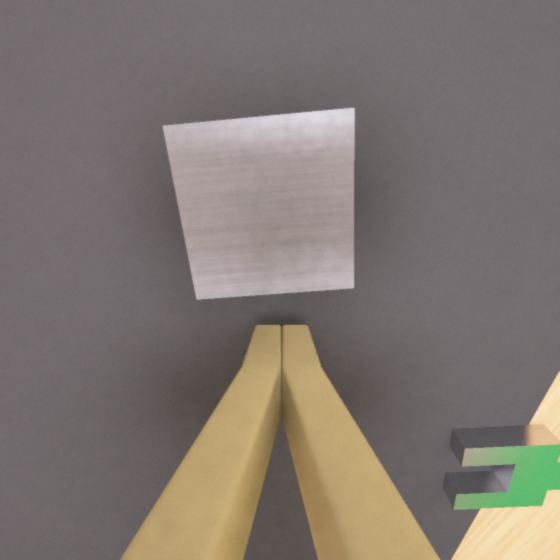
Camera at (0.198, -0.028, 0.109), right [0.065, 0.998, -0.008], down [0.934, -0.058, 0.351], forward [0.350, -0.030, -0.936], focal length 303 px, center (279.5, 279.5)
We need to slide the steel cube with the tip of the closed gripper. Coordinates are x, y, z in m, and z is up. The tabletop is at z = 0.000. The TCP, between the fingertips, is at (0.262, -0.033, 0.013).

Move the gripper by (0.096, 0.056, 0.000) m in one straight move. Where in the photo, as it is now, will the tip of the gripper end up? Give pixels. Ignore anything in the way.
(411, 516)

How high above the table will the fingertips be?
0.013 m

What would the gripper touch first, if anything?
Nothing
